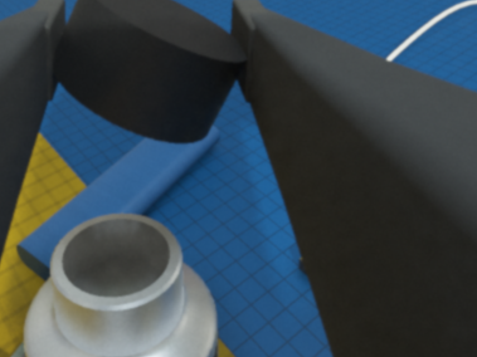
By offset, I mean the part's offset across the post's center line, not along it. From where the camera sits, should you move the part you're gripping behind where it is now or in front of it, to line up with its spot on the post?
Behind

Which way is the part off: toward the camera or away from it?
Toward the camera, 3.9 mm.

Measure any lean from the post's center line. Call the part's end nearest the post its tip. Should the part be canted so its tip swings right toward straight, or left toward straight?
Right

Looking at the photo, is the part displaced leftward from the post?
No
